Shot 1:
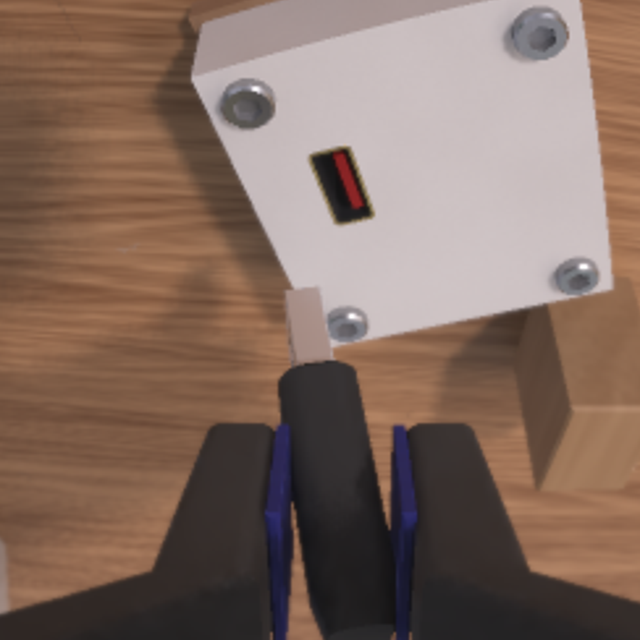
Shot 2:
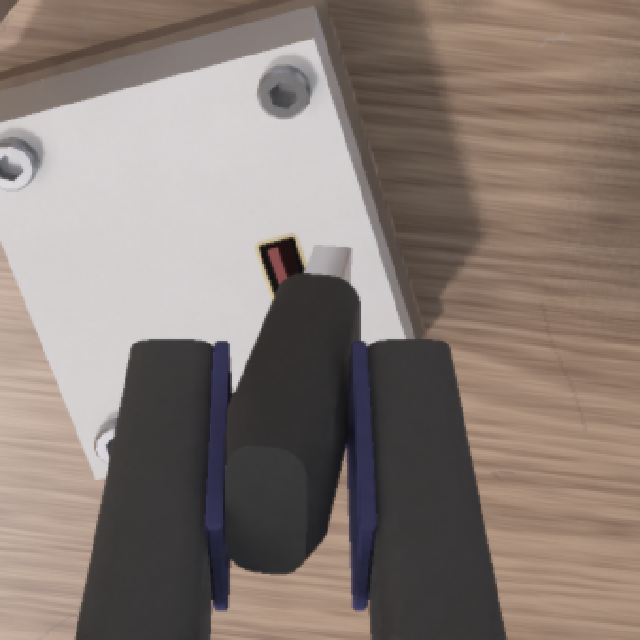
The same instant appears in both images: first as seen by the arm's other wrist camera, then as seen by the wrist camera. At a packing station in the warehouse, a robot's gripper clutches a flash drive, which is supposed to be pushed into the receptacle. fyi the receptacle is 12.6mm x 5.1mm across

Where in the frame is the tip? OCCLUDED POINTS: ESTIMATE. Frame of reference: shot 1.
[303, 315]
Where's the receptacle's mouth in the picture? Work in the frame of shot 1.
[342, 187]
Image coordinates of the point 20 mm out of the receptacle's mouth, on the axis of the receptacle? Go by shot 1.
[346, 295]
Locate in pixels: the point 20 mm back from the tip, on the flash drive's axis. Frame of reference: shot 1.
[327, 453]
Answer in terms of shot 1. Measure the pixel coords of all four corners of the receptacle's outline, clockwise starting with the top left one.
[310, 156], [347, 147], [372, 216], [337, 224]
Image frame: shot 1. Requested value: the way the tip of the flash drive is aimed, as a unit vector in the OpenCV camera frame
[-0.16, -0.82, 0.55]
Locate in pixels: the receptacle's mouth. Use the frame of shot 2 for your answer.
[289, 281]
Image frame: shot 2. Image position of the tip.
[332, 293]
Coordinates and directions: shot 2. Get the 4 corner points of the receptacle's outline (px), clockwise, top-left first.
[256, 245], [294, 235], [320, 317], [284, 326]
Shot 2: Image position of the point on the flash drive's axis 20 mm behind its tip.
[306, 376]
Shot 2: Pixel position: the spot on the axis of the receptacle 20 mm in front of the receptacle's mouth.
[284, 371]
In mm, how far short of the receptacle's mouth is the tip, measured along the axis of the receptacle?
16.0 mm
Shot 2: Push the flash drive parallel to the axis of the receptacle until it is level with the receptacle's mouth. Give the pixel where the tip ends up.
[330, 228]
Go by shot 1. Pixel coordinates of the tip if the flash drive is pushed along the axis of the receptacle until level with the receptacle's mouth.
[303, 230]
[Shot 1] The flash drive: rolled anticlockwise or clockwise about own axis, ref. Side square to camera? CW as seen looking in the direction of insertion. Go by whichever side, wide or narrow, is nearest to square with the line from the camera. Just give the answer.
Clockwise
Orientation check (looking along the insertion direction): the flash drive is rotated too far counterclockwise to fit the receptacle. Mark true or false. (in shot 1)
False
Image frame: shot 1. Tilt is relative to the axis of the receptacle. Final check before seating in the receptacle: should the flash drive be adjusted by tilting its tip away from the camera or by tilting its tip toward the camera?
It should be adjusted by tilting its tip 6° away from the camera.
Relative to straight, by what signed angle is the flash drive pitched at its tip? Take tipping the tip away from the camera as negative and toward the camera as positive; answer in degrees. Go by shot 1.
+6°
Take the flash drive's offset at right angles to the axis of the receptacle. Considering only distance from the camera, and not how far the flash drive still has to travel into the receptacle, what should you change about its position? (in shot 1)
Move it closer to the camera
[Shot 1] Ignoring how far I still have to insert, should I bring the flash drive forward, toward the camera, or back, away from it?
I should bring it forward.
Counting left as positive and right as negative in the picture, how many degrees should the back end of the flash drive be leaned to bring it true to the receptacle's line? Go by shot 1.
8°
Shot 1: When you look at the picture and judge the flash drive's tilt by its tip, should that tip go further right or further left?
The tip should go further right.
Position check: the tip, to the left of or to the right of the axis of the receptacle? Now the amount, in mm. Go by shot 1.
5.4 mm left
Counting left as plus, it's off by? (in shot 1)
5.4 mm
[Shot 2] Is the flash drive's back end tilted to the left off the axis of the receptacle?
Yes
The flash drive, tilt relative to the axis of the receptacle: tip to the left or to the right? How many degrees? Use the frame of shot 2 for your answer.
8° right
